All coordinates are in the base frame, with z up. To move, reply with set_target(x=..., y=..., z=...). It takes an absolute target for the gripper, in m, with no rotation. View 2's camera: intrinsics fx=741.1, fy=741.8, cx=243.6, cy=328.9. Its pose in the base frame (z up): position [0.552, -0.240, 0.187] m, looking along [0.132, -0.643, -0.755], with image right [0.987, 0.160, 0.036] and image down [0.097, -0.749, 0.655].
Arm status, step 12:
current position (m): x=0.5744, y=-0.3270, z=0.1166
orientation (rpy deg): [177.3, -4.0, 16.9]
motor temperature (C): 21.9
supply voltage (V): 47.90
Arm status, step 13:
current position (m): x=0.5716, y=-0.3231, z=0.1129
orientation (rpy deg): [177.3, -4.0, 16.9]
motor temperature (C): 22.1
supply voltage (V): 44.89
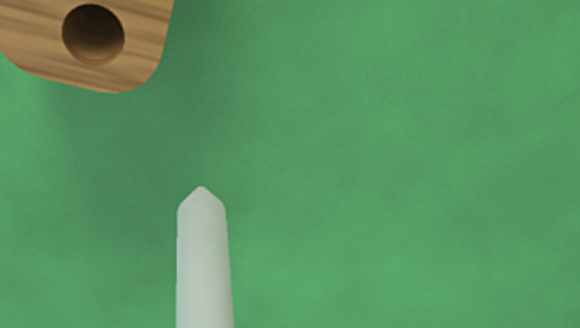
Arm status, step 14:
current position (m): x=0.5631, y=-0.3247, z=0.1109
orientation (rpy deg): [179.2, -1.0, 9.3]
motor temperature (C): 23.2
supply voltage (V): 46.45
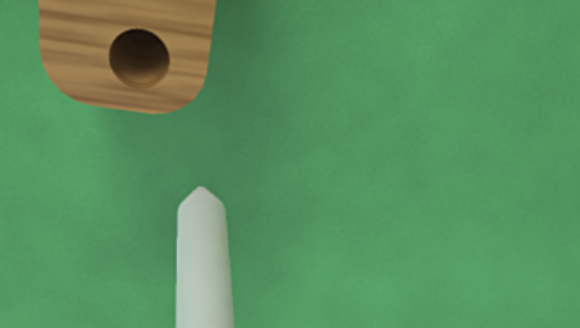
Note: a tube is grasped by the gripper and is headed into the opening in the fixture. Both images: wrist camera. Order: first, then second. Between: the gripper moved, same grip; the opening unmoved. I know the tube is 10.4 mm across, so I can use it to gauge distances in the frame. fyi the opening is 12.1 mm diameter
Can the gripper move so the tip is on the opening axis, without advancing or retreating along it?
set_target(x=0.5474, y=-0.2977, z=0.1109)
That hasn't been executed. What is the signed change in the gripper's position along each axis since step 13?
x=-0.0085, y=-0.0016, z=-0.0020
